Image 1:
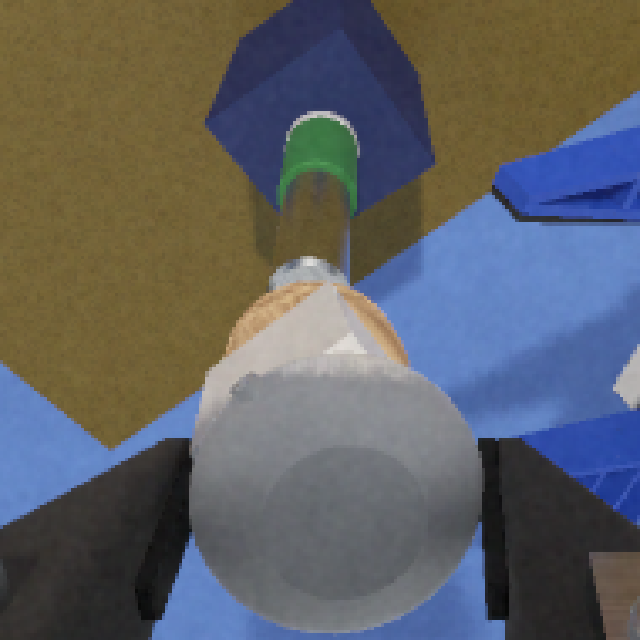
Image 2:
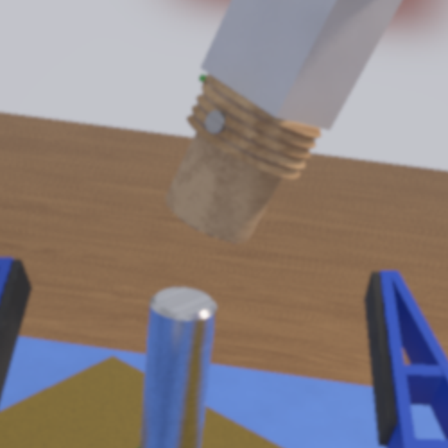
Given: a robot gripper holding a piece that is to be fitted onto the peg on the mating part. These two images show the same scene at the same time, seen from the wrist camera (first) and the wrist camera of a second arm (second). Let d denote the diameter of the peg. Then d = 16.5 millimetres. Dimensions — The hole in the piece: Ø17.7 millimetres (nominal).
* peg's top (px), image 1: [308, 296]
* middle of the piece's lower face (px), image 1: [308, 340]
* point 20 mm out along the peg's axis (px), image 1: [303, 351]
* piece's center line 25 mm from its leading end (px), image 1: [316, 377]
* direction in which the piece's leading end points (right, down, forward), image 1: [-0.18, -0.23, 0.96]
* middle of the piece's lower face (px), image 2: [207, 217]
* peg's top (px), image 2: [183, 299]
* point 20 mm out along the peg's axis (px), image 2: [190, 223]
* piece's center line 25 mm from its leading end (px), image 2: [256, 121]
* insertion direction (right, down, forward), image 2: [-0.11, 0.91, 0.40]
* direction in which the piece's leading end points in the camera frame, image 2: [-0.44, 0.82, 0.37]
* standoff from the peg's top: 21.9 mm
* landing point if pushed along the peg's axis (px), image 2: [199, 301]
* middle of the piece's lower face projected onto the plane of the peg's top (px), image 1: [313, 281]
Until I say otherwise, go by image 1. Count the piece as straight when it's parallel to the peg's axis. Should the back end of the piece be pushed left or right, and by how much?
Left, 4°
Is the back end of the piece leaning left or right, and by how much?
Right, 4°
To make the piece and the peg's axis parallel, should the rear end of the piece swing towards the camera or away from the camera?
away
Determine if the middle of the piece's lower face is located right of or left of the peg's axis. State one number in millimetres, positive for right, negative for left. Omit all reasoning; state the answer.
0.7
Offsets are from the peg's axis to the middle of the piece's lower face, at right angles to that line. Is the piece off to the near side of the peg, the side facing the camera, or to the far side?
near
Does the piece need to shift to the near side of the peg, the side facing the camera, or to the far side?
far
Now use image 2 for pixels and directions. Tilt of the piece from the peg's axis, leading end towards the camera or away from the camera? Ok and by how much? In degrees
away, 1°
